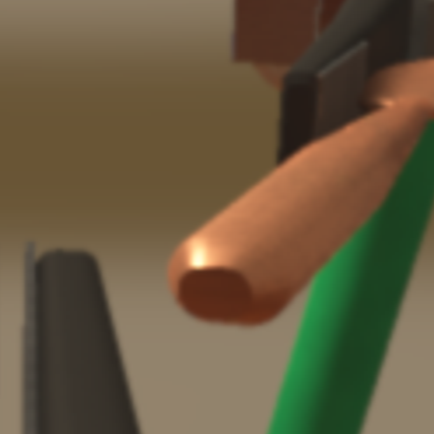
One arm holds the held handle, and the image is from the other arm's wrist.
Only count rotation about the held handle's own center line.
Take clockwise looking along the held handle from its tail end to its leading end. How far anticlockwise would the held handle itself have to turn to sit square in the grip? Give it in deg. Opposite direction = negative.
3

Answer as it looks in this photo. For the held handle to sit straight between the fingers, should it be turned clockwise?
Yes

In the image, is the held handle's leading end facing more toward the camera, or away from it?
Toward
